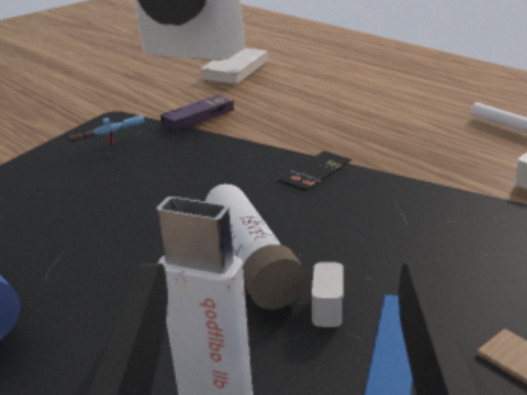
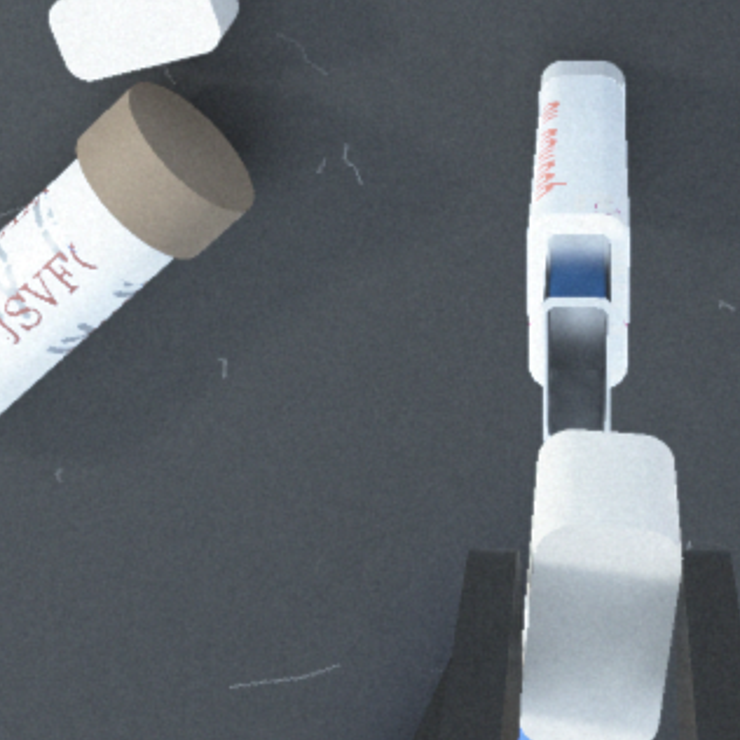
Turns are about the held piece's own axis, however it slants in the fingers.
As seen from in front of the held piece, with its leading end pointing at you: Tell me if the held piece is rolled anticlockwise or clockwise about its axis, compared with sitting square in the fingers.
Anticlockwise

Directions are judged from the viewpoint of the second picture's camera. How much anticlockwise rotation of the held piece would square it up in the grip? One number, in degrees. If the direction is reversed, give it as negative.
5.3

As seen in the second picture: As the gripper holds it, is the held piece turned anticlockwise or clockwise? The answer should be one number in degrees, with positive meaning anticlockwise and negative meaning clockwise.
-5.3
